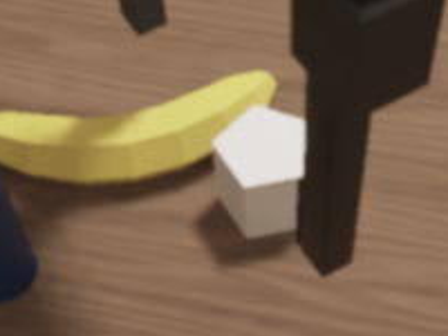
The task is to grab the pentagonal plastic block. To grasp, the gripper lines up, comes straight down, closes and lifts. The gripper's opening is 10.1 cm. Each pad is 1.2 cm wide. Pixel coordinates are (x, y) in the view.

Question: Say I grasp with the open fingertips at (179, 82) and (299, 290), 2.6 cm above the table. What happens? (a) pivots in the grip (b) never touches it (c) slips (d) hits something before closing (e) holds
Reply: e
